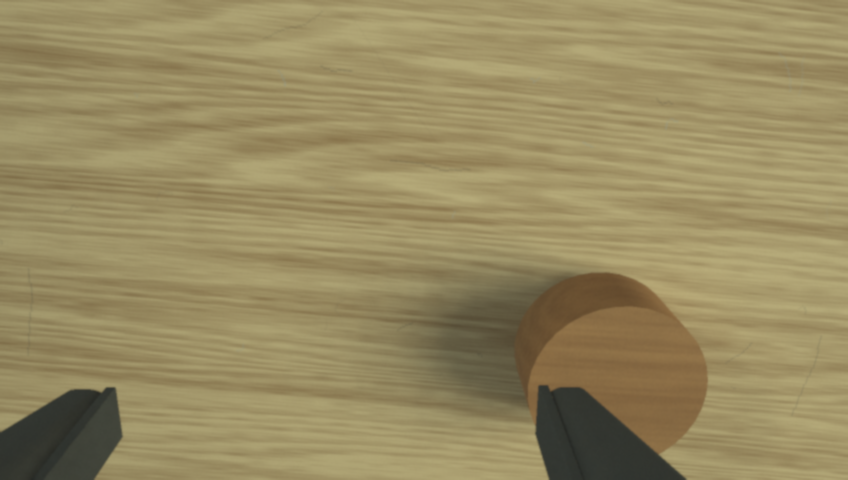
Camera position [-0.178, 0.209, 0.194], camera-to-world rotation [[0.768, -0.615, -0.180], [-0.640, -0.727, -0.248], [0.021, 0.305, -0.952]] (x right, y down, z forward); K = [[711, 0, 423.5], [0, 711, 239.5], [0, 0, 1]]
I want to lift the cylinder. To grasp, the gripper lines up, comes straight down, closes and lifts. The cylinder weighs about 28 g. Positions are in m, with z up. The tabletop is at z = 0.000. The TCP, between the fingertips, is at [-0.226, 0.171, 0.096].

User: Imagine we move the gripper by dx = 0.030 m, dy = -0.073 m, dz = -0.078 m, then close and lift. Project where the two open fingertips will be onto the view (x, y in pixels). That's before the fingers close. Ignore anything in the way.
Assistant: [497, 373] and [729, 372]

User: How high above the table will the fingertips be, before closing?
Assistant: 0.017 m

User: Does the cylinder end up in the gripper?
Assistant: Yes.

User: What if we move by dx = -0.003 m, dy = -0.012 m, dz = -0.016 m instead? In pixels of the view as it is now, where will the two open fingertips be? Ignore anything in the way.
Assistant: [192, 417] and [547, 415]

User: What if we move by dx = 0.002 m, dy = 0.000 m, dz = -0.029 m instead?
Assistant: [184, 325] and [517, 325]
